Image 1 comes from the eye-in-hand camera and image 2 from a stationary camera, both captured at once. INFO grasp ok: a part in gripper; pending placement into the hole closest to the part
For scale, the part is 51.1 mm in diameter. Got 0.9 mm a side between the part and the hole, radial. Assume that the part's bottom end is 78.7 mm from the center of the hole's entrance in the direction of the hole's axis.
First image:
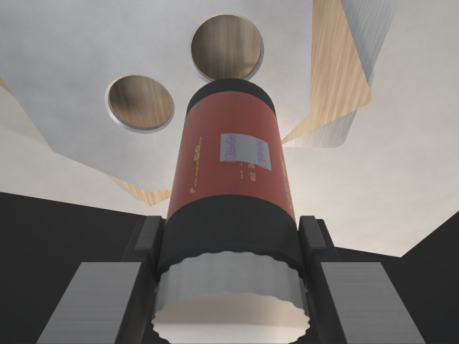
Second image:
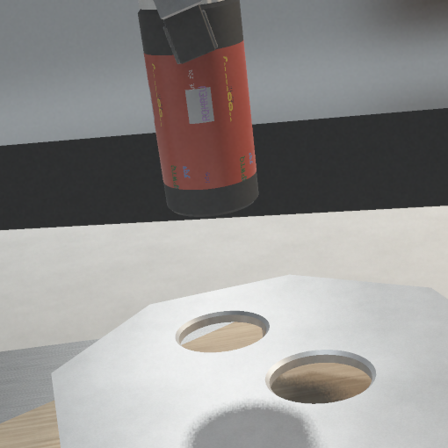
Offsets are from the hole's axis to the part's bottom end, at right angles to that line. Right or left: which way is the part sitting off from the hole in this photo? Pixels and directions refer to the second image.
right
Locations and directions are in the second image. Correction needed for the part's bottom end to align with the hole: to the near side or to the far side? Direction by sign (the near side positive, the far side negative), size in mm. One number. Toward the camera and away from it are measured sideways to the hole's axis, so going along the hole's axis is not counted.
0
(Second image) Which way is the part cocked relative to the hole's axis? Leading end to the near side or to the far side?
Far side
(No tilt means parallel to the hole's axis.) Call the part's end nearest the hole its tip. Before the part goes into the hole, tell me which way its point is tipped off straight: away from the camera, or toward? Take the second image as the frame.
Away
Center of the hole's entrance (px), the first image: (226, 53)
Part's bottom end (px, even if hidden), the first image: (230, 117)
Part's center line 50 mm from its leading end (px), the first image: (230, 178)
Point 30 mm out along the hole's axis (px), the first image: (227, 71)
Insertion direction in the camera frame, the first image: [-0.05, -0.69, 0.73]
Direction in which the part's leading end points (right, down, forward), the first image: [0.00, -0.69, 0.72]
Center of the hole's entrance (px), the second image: (222, 330)
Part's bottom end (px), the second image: (213, 201)
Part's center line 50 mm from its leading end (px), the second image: (201, 111)
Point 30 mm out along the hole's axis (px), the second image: (215, 284)
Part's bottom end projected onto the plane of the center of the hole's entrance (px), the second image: (230, 329)
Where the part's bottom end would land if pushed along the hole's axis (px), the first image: (226, 59)
